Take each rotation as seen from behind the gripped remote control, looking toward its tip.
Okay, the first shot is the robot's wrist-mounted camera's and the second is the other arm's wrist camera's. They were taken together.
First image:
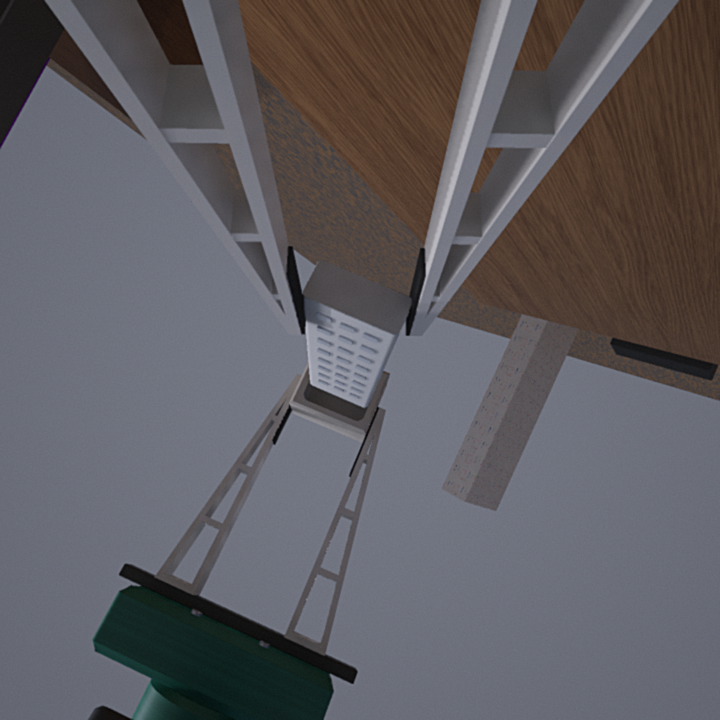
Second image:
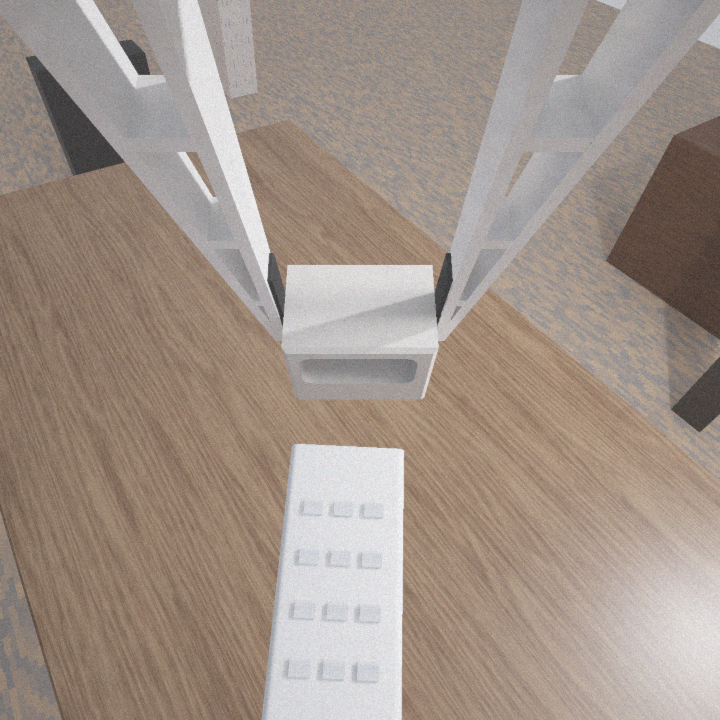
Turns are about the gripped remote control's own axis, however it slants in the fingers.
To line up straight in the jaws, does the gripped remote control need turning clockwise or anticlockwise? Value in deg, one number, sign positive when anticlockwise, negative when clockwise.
+23
